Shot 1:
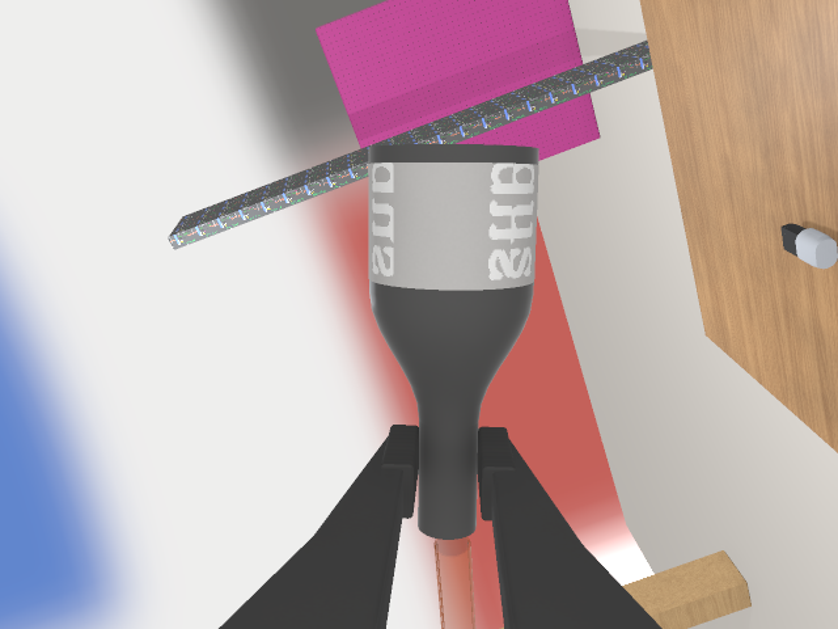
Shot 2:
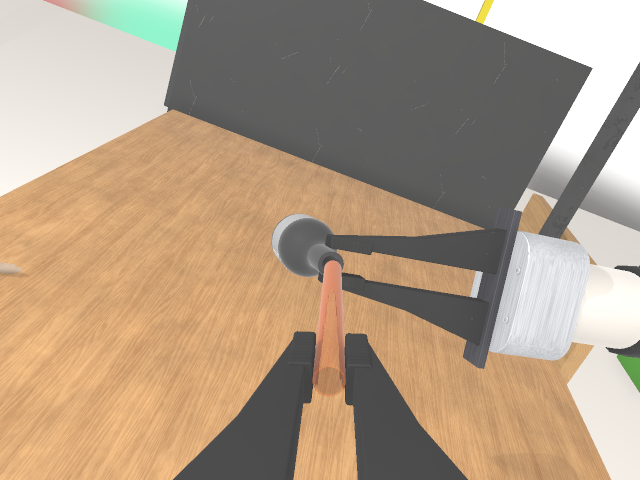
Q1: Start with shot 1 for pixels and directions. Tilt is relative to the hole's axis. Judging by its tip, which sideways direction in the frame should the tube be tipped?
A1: Right

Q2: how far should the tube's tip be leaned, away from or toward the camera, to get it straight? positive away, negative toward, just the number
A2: +15°

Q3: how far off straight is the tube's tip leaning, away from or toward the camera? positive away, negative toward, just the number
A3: -15°

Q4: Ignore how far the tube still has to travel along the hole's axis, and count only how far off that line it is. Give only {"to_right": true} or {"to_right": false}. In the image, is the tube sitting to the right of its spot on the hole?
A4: {"to_right": true}

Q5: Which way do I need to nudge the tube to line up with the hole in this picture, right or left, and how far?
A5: Left, 1.6 mm
